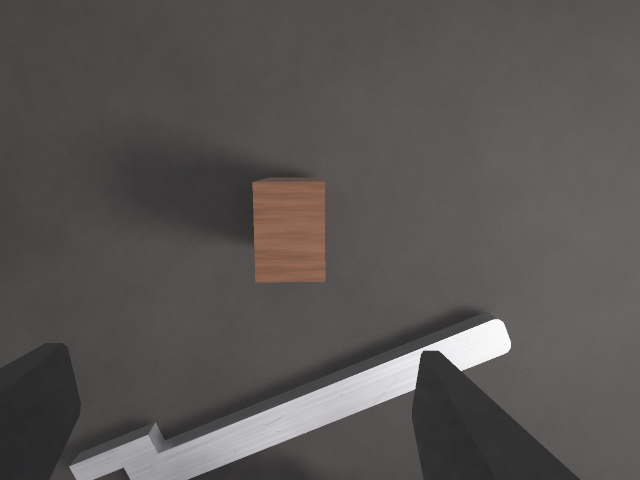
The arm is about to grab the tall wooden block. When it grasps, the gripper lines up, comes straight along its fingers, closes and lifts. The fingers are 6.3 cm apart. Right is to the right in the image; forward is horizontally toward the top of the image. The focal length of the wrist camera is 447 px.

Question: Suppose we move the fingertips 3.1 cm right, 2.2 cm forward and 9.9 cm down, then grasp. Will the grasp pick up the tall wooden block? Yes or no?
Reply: No

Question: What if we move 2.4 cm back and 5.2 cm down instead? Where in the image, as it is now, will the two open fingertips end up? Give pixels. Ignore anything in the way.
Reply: (168, 370) and (373, 374)

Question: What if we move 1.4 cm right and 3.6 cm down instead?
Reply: (198, 312) and (434, 317)

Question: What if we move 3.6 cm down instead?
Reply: (145, 313) and (383, 318)

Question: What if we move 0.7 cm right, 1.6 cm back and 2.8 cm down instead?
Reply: (163, 383) and (413, 387)
